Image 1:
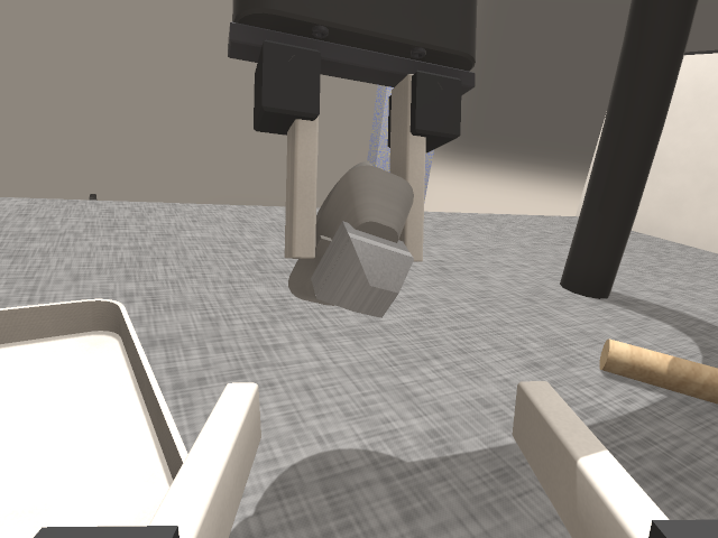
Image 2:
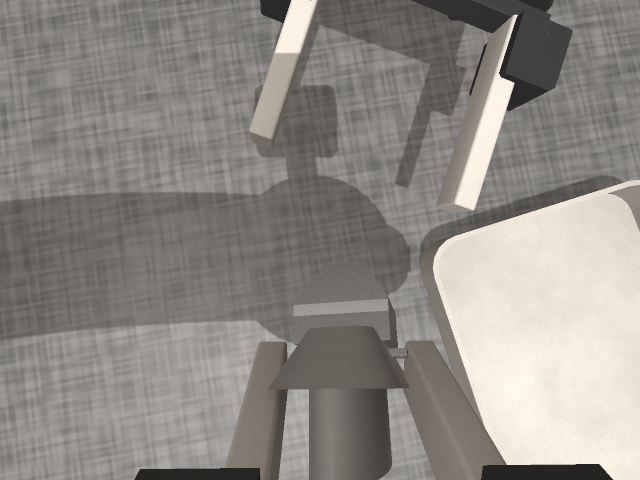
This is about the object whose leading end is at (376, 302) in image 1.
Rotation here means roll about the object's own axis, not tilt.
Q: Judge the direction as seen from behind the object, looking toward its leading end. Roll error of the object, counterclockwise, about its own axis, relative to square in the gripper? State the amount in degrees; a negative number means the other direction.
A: 16
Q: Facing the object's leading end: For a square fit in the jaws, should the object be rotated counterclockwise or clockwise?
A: Counterclockwise
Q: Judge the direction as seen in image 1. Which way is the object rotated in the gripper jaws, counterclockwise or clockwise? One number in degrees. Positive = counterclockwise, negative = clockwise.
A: -16
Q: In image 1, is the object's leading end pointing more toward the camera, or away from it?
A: Toward
